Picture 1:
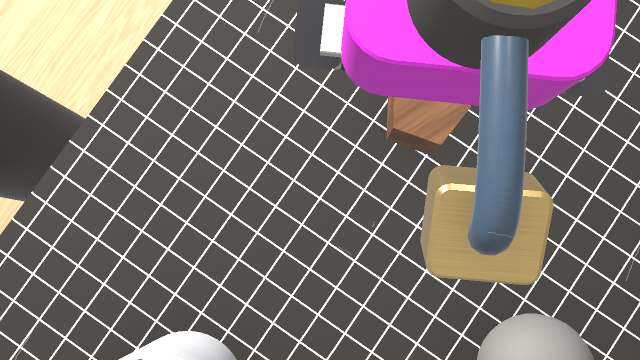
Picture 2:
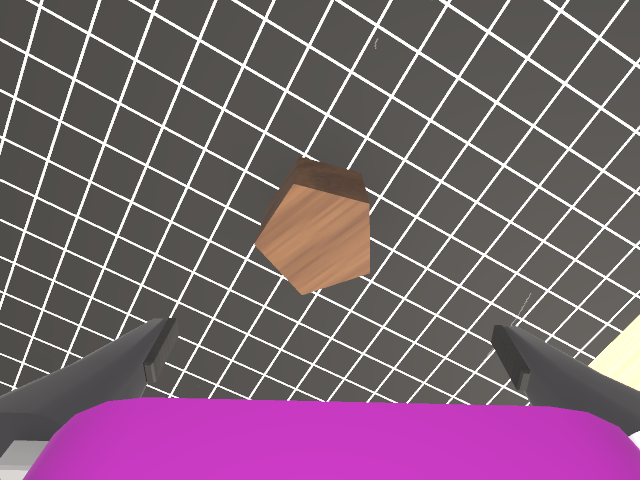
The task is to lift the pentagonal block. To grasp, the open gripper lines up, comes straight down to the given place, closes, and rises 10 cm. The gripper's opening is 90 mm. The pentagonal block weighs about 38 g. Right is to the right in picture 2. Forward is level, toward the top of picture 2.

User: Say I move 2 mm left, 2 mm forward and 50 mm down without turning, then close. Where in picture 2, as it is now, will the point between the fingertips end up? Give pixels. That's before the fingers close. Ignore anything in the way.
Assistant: [327, 248]

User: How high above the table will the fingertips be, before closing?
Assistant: 45 mm

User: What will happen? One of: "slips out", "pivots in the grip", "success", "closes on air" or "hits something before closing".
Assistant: closes on air

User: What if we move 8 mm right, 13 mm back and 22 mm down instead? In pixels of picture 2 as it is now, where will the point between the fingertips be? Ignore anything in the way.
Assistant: [357, 323]

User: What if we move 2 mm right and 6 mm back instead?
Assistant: [342, 347]
